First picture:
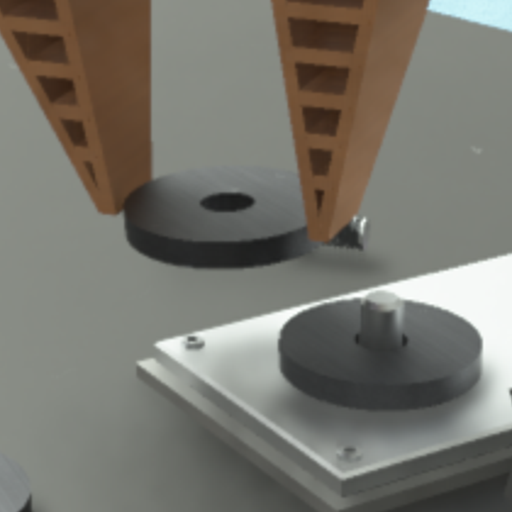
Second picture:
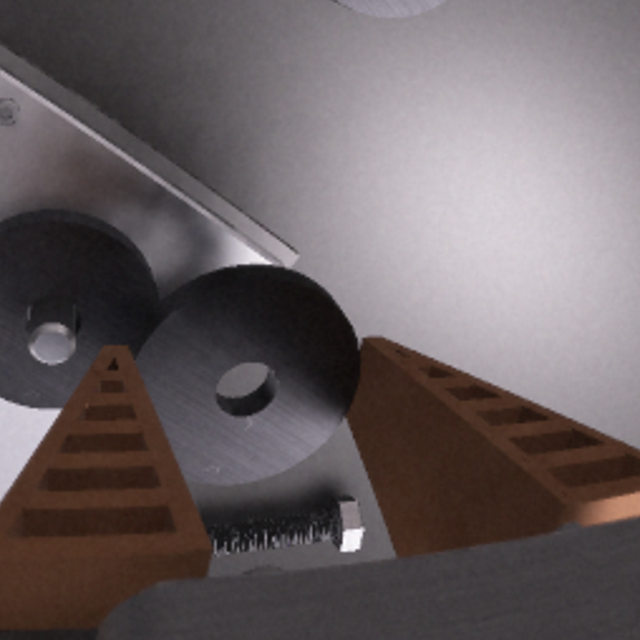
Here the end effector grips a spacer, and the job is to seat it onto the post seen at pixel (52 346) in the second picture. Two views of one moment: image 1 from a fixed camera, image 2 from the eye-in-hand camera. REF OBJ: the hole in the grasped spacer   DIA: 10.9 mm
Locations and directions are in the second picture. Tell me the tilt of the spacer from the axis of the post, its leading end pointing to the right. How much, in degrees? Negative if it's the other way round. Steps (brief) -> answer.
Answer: Leading end at [238, 371]
10 mm back along its center line: [253, 404]
If it were straight, that would be at [249, 404]
The difference has a component of 3.7 px to the right
At about 6.1 px/mm, that's 3.7 / 6.1 = 0.6 mm
Its back end leans asin(0.6 / 10) = 3° that way, so its leading end points to the left
Answer: -3
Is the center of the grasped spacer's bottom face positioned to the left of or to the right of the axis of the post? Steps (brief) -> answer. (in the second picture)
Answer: Leading end at [238, 371], post at [52, 346]
Gap along the axis ≈ 8.3 mm
Pushed straight on, it lands at [230, 346]
Its miss has a component of 176.5 px to the right
Scale that way ≈ 5.59 px/mm
Offset = 176.5 / 5.59 = 31.6 mm
Answer: right
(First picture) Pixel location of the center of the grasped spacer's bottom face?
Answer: [230, 230]
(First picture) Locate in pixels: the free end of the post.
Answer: [382, 296]
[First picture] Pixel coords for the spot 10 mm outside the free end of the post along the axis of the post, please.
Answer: [382, 249]
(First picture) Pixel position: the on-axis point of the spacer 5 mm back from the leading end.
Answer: [228, 206]
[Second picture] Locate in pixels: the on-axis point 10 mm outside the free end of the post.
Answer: [51, 377]
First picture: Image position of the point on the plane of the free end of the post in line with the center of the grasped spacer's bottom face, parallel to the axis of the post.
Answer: [230, 269]
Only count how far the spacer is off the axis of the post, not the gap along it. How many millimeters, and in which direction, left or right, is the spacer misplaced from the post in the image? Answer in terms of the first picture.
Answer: 29.9 mm, left
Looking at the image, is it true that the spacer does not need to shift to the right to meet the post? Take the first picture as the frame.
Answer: No
